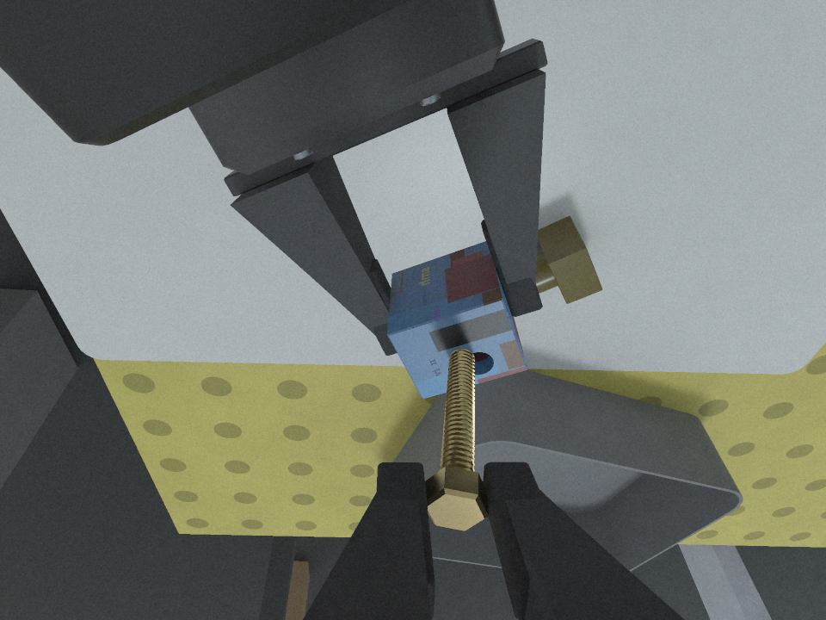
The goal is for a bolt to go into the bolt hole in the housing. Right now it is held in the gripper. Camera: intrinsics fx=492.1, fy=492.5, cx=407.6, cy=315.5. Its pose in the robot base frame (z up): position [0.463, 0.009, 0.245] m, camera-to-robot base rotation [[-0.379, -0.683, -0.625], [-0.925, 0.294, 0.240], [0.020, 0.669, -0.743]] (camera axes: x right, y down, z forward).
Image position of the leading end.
[462, 357]
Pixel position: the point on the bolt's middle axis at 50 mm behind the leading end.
[456, 495]
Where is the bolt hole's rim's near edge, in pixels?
[477, 352]
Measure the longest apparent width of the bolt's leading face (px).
25 px
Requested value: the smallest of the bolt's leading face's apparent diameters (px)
20 px
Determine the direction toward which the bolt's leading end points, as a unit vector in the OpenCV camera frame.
[0.12, -0.53, 0.84]
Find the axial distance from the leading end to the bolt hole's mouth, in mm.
0.6 mm
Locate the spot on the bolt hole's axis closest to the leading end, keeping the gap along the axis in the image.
[478, 364]
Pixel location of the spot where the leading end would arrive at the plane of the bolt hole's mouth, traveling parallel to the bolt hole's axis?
[462, 356]
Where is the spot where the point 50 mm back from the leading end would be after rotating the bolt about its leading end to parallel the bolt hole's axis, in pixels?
[478, 504]
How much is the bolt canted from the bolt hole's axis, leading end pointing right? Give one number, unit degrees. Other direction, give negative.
5
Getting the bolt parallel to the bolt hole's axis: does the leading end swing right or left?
Left
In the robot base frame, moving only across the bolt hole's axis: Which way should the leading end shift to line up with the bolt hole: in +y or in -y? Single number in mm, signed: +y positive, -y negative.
-3.9
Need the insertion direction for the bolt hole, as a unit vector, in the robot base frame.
[-0.11, 0.01, -0.99]
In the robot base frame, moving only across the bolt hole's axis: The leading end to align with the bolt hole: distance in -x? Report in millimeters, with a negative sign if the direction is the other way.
4.5
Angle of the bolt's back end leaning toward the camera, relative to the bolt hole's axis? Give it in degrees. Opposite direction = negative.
4
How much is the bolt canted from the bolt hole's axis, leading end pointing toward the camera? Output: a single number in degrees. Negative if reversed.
-4
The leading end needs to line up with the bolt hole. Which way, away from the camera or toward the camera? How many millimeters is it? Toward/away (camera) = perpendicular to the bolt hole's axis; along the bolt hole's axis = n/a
Away, 3.6 mm
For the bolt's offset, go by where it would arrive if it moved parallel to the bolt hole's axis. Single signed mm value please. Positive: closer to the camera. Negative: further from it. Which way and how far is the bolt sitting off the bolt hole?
3.6
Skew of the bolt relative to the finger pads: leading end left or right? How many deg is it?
Right, 8 degrees
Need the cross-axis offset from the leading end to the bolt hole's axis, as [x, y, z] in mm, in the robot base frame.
[-4.5, -3.9, 0.5]
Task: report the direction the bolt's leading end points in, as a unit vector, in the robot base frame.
[-0.21, -0.06, -0.98]
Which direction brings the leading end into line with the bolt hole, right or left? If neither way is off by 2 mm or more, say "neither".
Right
